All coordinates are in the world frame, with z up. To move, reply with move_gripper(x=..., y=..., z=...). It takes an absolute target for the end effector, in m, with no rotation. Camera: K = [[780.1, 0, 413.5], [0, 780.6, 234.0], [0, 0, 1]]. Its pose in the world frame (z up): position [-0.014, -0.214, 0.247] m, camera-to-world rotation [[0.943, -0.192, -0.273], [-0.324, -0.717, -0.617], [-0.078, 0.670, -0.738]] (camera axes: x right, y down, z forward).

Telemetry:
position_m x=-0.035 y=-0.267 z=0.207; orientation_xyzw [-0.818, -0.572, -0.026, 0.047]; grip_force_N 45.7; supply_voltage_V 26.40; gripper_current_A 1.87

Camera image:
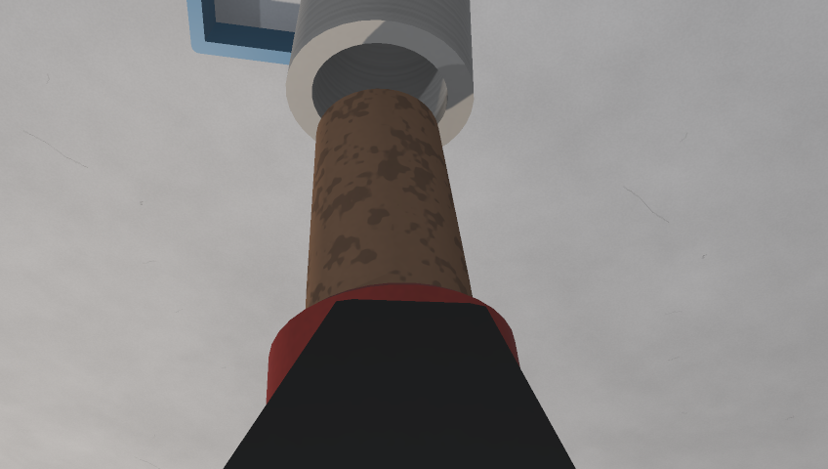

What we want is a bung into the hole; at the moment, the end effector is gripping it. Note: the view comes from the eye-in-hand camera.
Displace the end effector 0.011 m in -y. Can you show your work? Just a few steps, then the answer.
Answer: Now at x=-0.035 y=-0.267 z=0.207
Move by x=0.000 y=-0.011 z=0.000
x: -0.035 + 0.000 = -0.035
y: -0.267 - 0.011 = -0.278
z: 0.207 + 0.000 = 0.207
Answer: move_gripper(x=-0.035, y=-0.278, z=0.207)

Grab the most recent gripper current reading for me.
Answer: 1.87 A
